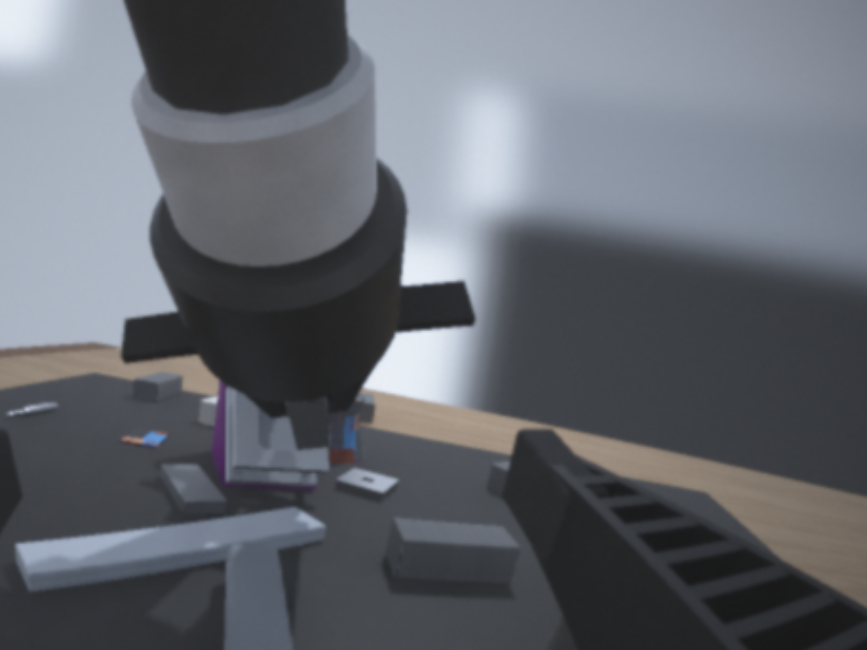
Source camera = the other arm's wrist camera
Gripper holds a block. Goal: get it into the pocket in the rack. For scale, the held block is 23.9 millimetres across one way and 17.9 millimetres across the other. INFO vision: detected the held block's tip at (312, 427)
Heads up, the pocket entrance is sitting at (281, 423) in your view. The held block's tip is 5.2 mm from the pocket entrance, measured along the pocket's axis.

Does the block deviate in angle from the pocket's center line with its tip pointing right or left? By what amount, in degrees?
20 degrees right
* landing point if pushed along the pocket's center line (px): (309, 431)
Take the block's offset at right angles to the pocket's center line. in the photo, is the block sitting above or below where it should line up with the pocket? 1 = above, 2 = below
2
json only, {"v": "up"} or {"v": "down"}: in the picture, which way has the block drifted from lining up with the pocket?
{"v": "down"}
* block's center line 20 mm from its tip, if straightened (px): (323, 411)
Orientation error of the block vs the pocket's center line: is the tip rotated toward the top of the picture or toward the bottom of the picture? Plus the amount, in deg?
0 degrees
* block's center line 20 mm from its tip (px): (309, 410)
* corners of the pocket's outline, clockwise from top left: (257, 396), (301, 399), (304, 451), (258, 449)
